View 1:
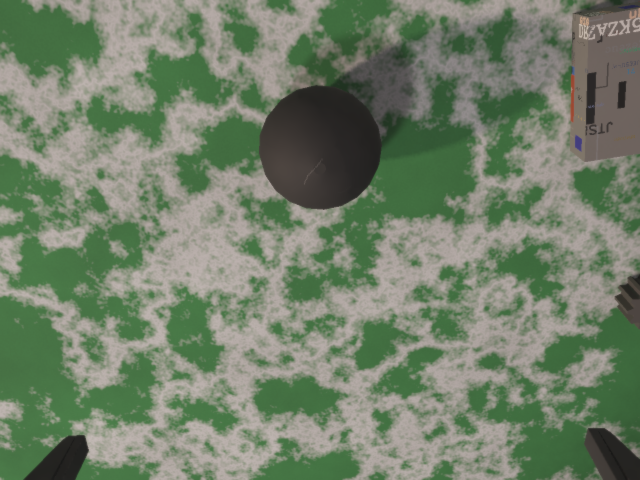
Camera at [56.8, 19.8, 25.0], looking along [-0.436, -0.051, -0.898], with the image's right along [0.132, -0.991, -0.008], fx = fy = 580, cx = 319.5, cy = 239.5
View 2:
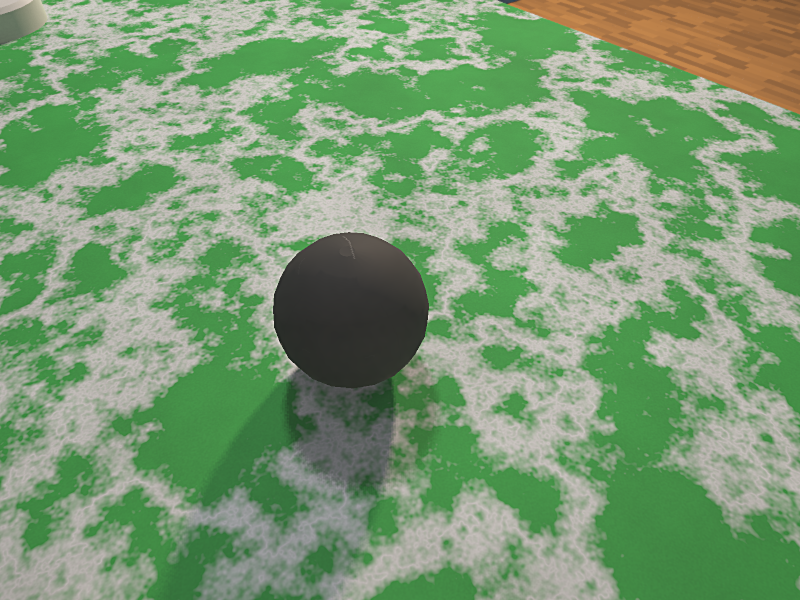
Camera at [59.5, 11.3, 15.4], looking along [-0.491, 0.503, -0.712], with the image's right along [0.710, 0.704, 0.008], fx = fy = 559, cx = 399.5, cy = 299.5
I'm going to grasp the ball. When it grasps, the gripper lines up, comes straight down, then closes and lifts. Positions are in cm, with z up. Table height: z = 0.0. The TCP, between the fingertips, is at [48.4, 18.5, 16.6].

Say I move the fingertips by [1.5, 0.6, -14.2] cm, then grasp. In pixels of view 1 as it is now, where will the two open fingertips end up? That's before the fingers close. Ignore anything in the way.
[200, 149] and [440, 143]

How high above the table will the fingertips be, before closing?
2.3 cm

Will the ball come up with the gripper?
Yes.
